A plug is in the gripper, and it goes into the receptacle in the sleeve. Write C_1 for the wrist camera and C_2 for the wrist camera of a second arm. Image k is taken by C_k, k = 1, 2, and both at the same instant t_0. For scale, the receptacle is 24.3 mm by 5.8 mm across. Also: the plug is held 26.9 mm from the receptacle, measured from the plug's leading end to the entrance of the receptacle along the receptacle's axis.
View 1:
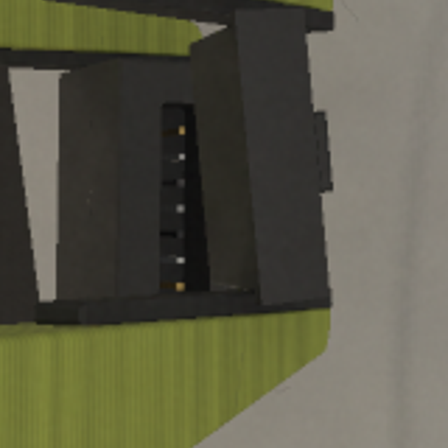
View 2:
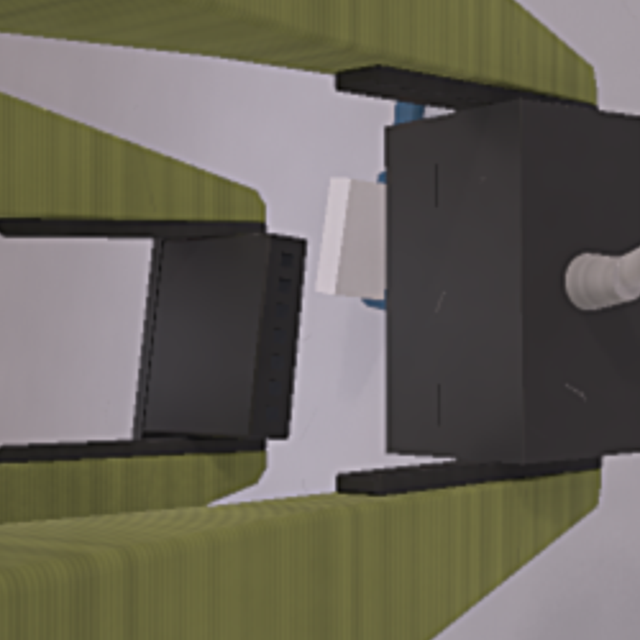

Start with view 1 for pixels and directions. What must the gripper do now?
Swing the plug's rear end 9° to the far side, pivoting on its leading end. Roll it 6° clockwise, as seen from its rear end. Shift the plug 4.8 mm toward the bottom of the picture and 4.9 mm to the far side. Then guide it straight in.
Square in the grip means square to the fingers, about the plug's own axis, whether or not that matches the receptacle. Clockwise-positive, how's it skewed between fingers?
-6°
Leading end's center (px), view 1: (227, 161)
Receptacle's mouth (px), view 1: (185, 208)
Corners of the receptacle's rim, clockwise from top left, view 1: (161, 101), (211, 104), (209, 313), (158, 315)
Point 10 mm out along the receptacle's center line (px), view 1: (216, 207)
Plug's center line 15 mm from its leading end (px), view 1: (262, 157)
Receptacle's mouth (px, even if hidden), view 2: (448, 290)
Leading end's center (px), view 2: (280, 336)
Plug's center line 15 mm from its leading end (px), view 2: (202, 337)
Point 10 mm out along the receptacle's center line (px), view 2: (398, 293)
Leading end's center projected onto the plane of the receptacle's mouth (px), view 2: (405, 333)
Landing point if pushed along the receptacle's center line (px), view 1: (140, 168)
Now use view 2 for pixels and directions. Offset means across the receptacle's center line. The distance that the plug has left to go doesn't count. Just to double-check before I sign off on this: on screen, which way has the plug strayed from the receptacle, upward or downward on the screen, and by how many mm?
Downward, 4.3 mm
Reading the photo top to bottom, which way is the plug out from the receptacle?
Toward the bottom
